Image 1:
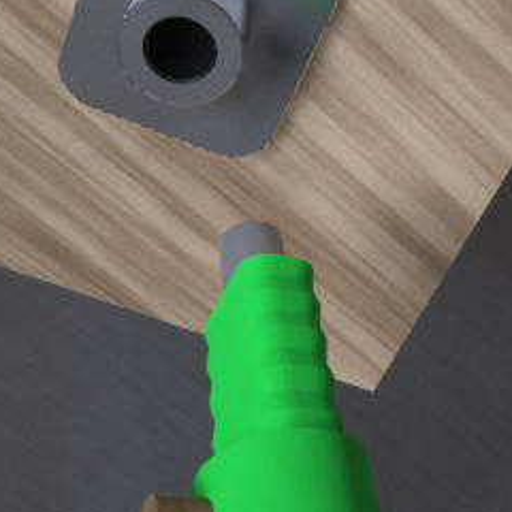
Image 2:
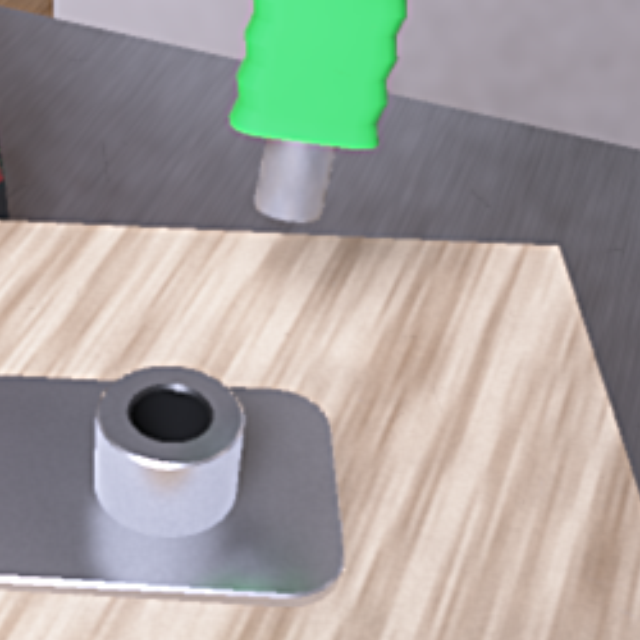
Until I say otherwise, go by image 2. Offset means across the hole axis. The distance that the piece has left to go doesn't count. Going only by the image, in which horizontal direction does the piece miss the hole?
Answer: Rightward

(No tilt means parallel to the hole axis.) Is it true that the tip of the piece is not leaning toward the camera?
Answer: No

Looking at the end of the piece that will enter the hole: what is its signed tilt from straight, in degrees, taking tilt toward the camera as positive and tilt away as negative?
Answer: 15°

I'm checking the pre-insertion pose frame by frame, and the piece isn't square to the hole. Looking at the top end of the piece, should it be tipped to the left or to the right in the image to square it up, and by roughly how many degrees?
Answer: To the left, about 4°

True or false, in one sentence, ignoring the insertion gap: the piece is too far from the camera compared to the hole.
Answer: True, it is too far from the camera.
